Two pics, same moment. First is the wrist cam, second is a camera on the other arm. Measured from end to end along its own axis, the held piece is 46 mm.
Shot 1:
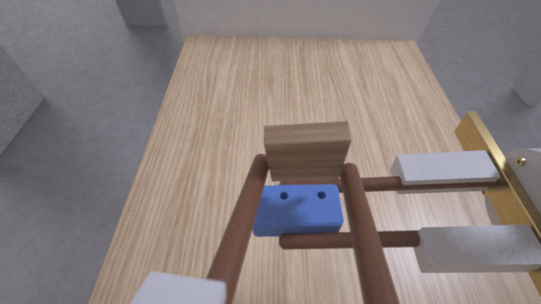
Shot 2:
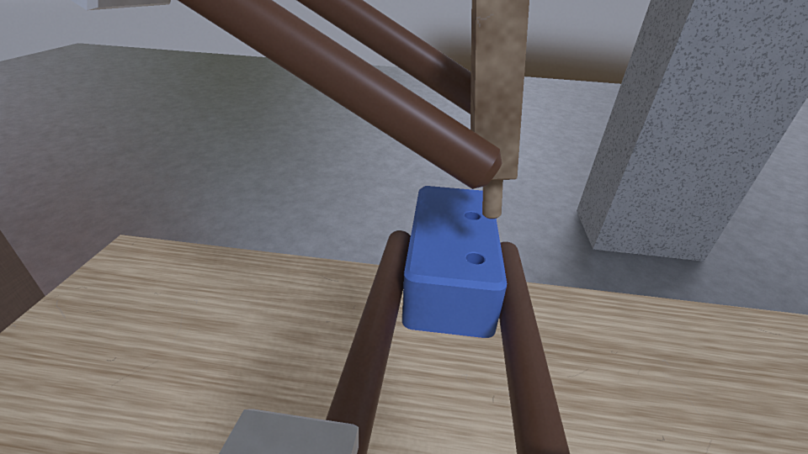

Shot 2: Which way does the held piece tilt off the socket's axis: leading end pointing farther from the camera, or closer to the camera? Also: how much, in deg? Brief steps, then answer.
If it were straight, the held piece would be seen about 63° from end-on
It's seen about 66° from end-on
Its back end leans 66 - 63 = 3° farther from the camera, so its leading end points closer to the camera
Answer: closer, 3 degrees

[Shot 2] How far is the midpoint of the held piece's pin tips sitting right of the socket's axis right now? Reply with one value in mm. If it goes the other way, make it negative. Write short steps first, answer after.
Leading end at [488, 197], socket at [473, 234]
Gap along the axis ≈ 11.7 mm
Pushed straight in, it lands at [482, 235]
Its miss has a component of 8.2 px right
Scale that way ≈ 3.73 px/mm
Offset = 8.2 / 3.73 = 2.2 mm
Answer: 2.2

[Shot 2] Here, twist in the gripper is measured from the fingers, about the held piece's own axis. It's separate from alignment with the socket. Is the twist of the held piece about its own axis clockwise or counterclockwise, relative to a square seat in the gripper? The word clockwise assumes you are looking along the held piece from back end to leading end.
counterclockwise

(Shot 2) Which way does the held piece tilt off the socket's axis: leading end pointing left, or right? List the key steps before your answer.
Leading end at [488, 197]
30 mm back along its center line: [493, 73]
If it were straight, that would be at [510, 75]
The difference has a component of 17.9 px left
At about 4.68 px/mm, that's 17.9 / 4.68 = 3.8 mm
Its back end leans asin(3.8 / 30) = 7° that way, so its leading end points right
Answer: right

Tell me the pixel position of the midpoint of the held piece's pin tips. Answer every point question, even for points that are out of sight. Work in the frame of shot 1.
[303, 181]

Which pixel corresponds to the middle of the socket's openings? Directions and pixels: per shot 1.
[302, 195]

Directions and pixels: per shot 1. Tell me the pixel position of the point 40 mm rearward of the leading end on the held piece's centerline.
[305, 141]

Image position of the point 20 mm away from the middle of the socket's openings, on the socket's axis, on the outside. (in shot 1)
[305, 176]

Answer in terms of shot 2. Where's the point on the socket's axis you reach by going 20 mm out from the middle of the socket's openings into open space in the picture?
[485, 167]

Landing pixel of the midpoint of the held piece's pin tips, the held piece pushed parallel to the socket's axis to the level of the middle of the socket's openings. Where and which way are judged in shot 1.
[302, 191]
